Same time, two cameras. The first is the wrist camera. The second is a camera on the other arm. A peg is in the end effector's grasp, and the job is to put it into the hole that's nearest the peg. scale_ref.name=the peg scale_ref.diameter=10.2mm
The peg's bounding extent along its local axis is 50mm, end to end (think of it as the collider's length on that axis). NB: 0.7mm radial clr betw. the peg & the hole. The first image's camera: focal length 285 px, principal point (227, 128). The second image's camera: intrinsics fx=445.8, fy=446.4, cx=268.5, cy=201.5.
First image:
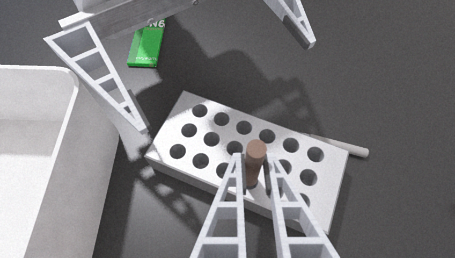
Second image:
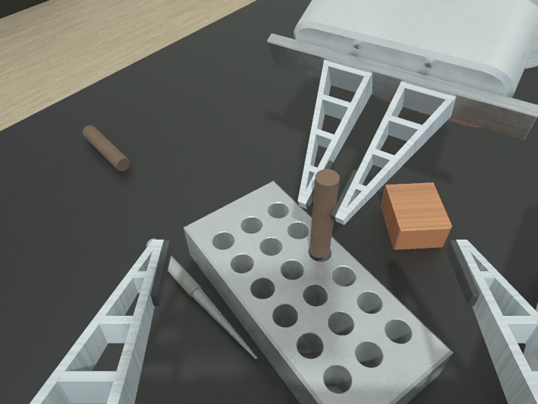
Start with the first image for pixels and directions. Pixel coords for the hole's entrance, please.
(249, 180)

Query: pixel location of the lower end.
(249, 178)

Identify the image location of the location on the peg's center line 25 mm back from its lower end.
(252, 165)

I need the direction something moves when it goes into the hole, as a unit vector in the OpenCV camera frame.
[0.00, 0.45, 0.89]

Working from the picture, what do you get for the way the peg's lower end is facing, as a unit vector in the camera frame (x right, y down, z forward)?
[0.00, 0.45, 0.89]

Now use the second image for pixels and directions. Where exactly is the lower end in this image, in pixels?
(319, 249)

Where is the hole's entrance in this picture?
(320, 252)

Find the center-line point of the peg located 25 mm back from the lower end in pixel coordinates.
(323, 216)

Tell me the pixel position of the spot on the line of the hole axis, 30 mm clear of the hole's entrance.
(324, 212)

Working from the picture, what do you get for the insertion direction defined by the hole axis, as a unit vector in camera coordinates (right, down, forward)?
[0.02, 0.68, 0.73]

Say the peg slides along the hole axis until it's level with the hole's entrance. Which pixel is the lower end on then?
(319, 252)

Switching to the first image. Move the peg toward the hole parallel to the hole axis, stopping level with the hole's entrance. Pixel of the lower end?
(249, 179)
